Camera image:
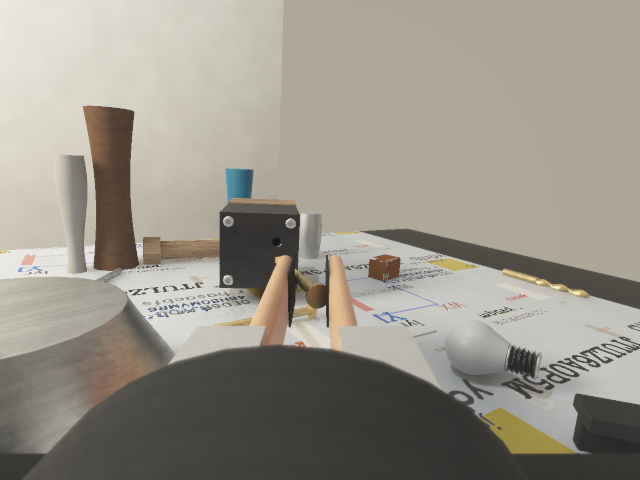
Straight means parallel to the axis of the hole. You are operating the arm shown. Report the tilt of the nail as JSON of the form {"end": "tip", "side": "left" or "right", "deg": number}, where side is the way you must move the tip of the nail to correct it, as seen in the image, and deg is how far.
{"end": "tip", "side": "right", "deg": 14}

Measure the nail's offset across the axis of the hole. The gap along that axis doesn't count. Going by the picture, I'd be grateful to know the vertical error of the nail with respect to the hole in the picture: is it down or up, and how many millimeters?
Down, 3 mm
